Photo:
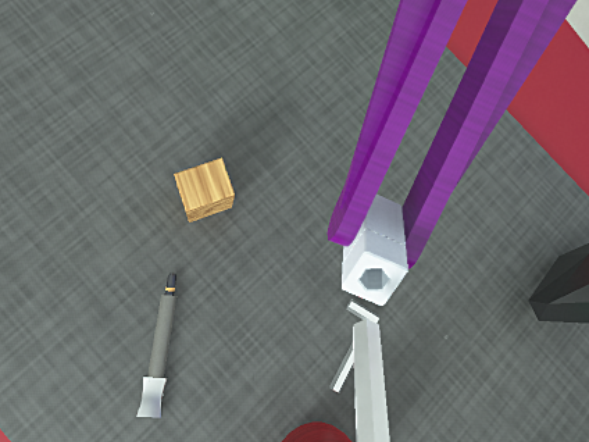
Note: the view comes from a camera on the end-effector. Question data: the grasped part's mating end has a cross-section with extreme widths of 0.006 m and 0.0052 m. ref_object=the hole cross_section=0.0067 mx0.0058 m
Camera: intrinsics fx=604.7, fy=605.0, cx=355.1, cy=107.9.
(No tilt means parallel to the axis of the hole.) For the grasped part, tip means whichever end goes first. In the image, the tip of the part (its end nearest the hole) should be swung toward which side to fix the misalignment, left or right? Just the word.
right

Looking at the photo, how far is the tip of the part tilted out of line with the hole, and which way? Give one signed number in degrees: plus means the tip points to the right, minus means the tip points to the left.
-2.7°

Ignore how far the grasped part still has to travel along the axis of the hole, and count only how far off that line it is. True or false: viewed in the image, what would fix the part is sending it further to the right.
True

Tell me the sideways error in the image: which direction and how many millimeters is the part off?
Left, 1.9 mm

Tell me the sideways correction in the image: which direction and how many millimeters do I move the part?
Right, 1.9 mm

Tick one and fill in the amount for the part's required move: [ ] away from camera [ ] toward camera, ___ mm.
Toward camera, 3.5 mm

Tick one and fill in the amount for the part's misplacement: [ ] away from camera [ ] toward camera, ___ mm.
Away from camera, 3.5 mm

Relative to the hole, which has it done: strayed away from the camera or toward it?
away

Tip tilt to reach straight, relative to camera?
1.8° toward the camera.

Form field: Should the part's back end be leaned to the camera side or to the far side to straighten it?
The back end should be leaned 1.8° to the far side.
